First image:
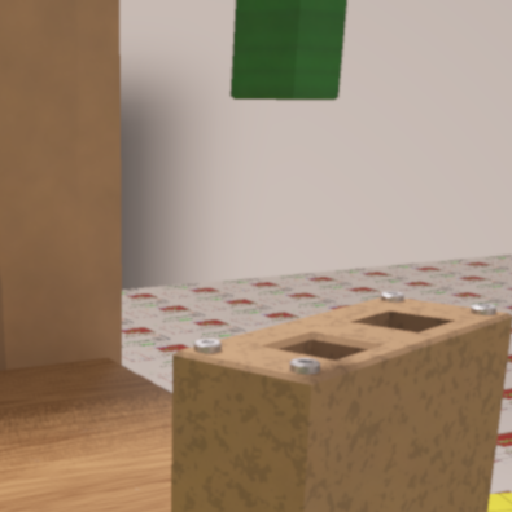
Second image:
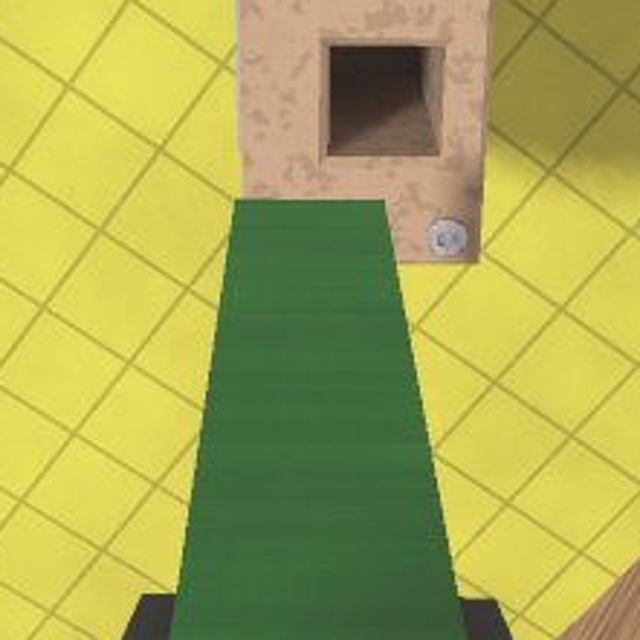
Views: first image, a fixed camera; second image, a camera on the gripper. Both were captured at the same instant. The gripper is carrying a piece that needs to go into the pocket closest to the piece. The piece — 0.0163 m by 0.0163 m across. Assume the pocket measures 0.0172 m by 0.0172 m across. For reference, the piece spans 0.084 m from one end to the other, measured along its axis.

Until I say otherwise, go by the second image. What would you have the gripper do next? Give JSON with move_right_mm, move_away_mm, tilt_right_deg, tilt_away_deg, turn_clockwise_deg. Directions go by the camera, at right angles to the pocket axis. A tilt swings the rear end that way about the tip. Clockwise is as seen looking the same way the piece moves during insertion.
{"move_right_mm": 10.9, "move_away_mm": -3.2, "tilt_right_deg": -1, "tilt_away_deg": 1, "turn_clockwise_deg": 0}
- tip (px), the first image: (284, 99)
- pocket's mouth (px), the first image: (322, 345)
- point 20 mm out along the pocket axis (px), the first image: (327, 256)
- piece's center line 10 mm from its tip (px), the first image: (287, 49)
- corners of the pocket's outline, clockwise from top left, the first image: (268, 346), (312, 333), (376, 344), (332, 358)
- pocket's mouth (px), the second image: (386, 104)
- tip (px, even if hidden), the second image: (309, 266)
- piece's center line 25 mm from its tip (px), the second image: (310, 366)
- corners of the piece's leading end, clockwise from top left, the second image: (240, 202), (377, 203), (374, 327), (242, 327)
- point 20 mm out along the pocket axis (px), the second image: (392, 145)
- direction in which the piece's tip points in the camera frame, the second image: [-0.01, -0.35, 0.94]
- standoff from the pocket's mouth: 52.5 mm
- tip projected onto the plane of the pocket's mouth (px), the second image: (314, 129)
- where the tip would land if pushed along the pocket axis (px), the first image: (272, 341)
